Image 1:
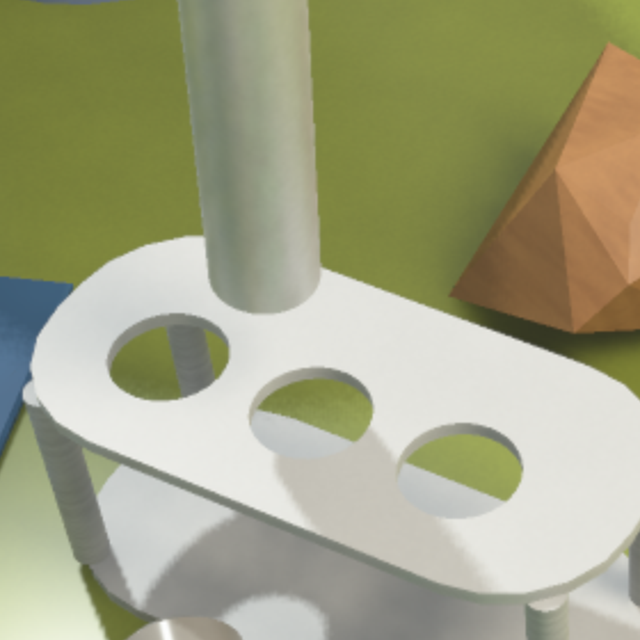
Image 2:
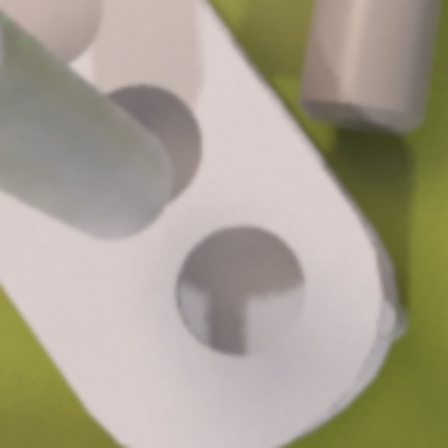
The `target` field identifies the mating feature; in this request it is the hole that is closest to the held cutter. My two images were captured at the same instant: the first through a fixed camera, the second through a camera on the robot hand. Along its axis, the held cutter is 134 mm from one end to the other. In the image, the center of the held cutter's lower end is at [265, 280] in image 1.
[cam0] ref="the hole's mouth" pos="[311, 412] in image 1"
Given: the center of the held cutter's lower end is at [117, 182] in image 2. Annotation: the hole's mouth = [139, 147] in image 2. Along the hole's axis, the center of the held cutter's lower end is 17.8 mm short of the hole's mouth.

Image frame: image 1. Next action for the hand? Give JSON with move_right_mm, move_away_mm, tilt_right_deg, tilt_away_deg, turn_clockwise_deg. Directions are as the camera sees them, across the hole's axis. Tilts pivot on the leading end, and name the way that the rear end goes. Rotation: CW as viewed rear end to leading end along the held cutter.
{"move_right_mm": 2.6, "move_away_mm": -5.1, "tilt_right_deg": -4, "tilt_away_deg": 4, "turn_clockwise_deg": 0}

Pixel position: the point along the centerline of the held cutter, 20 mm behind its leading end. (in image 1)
[255, 155]

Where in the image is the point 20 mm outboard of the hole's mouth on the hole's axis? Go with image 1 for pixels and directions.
[291, 294]

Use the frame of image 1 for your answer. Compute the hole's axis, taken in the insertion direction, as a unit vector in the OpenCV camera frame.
[-0.03, 0.64, 0.77]

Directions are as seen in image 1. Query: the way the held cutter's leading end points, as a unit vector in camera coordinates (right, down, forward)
[-0.11, 0.60, 0.79]

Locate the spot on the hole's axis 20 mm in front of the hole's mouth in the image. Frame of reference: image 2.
[102, 128]

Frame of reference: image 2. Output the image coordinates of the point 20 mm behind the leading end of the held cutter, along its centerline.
[64, 148]

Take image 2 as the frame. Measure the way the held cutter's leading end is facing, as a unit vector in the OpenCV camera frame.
[0.07, 0.25, 0.96]

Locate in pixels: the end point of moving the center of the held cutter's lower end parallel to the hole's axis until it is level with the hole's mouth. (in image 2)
[148, 195]

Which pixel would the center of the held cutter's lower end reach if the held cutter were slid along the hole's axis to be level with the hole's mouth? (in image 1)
[284, 385]
